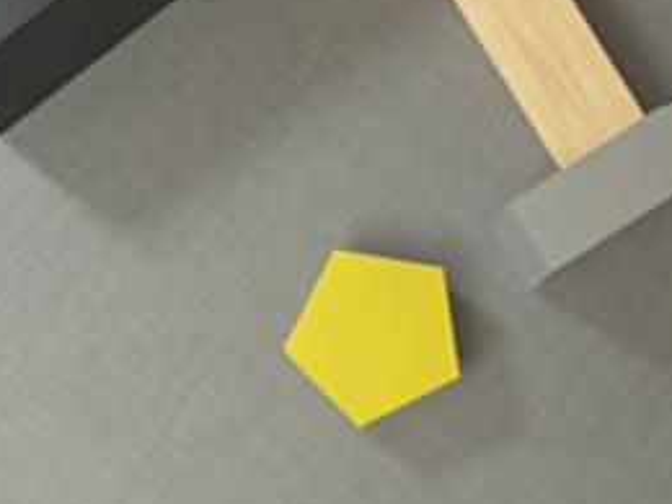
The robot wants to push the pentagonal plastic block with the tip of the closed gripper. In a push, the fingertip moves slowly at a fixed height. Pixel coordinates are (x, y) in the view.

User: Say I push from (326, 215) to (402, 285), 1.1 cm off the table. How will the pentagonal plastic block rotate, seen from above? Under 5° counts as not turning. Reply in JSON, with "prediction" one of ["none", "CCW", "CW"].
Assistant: {"prediction": "CW"}
